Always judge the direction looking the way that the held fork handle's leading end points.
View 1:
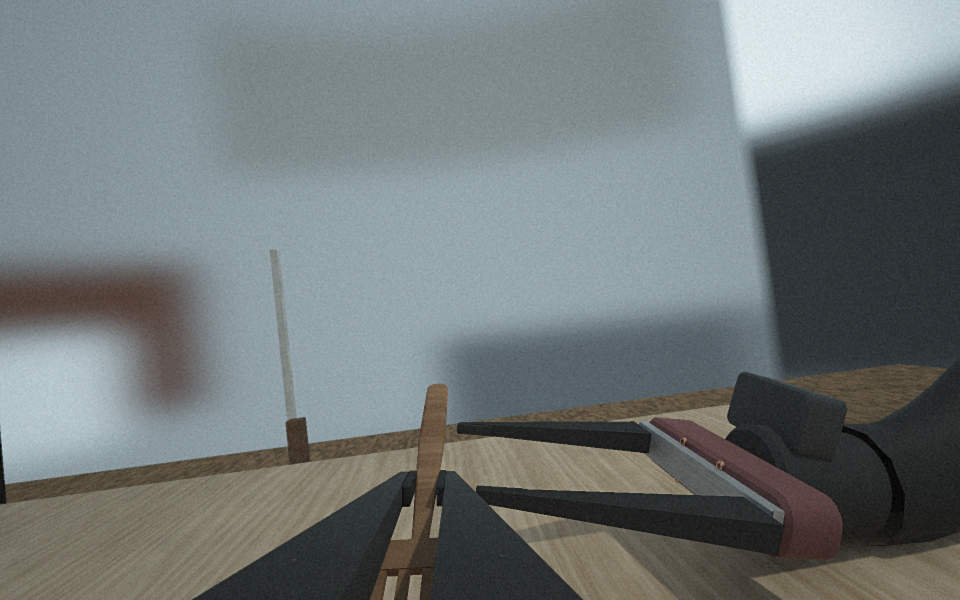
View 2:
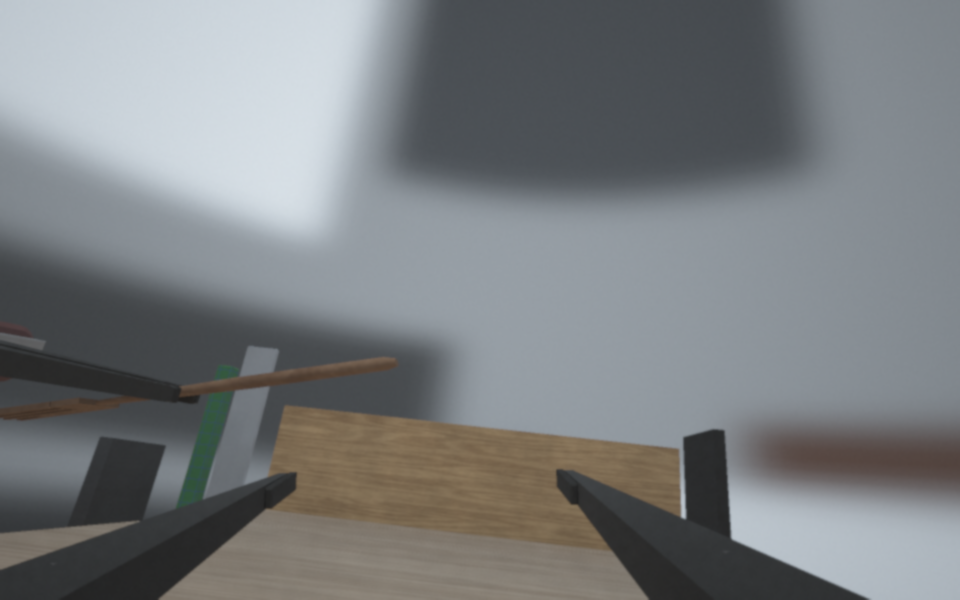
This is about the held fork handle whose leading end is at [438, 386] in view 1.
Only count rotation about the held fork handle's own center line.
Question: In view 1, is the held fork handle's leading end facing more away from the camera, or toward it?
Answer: Away

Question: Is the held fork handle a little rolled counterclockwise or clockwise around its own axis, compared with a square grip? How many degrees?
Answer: Counterclockwise, 3°
